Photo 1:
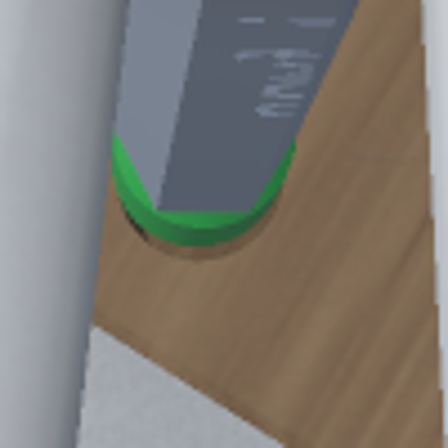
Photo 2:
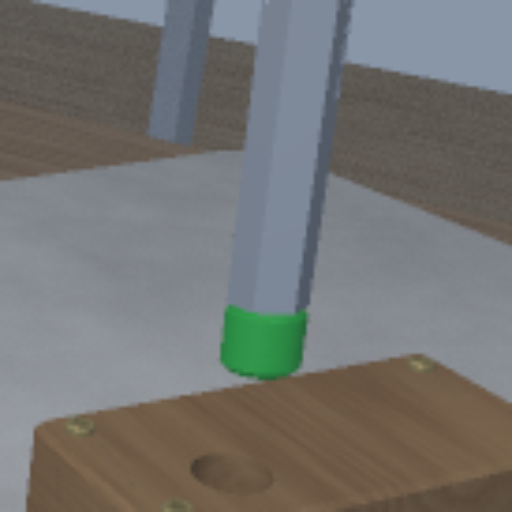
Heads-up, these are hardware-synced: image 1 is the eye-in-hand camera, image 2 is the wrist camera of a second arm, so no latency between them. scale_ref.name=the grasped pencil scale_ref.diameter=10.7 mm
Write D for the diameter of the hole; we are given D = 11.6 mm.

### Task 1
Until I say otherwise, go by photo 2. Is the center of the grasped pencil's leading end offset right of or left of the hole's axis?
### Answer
Right

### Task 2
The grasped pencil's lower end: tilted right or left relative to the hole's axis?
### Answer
Right

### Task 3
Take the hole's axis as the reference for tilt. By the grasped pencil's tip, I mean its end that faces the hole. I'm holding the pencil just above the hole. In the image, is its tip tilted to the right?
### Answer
Yes

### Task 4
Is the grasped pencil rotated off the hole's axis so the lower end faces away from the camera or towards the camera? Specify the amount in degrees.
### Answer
6° towards

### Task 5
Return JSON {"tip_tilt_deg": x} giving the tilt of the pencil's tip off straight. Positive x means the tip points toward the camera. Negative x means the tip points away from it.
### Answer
{"tip_tilt_deg": 6}
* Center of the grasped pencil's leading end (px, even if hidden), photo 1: [198, 161]
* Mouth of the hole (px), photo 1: [200, 174]
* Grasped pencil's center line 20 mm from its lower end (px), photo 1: [218, 88]
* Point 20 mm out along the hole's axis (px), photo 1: [191, 145]
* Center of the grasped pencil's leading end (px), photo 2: [259, 369]
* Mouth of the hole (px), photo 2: [232, 473]
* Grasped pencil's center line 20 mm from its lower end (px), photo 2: [278, 218]
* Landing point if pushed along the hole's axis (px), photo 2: [237, 474]
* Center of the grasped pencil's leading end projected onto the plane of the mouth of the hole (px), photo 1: [205, 183]
